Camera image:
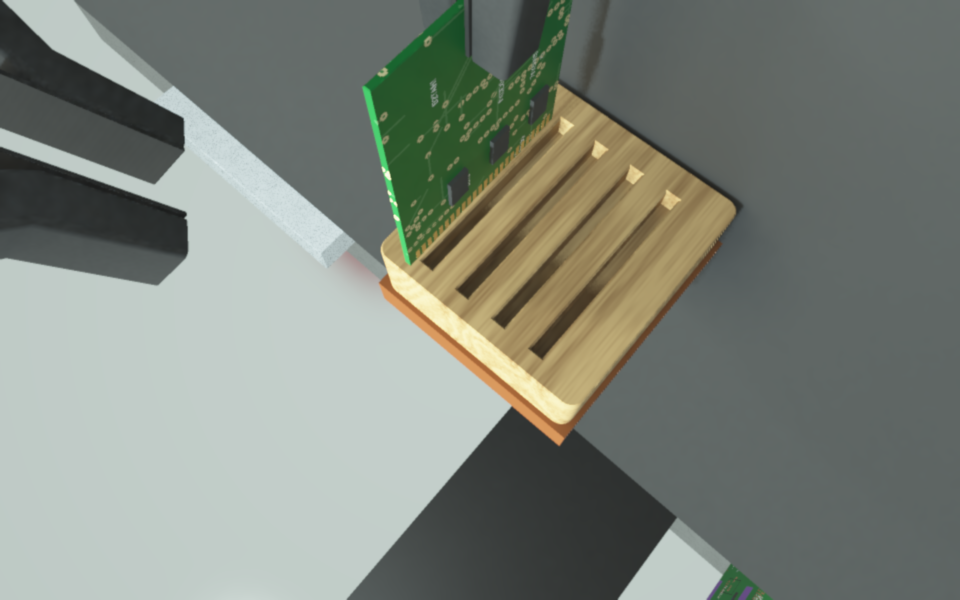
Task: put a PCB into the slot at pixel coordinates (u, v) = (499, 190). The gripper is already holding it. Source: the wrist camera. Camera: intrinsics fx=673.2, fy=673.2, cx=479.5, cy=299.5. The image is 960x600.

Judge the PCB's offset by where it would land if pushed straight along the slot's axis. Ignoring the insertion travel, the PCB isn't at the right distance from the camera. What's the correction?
Move it farther from the camera.
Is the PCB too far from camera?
No
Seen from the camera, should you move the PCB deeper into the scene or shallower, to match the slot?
Deeper
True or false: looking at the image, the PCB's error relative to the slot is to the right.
False
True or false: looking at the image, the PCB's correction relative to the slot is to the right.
True
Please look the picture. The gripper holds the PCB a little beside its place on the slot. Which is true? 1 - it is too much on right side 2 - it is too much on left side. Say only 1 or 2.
2
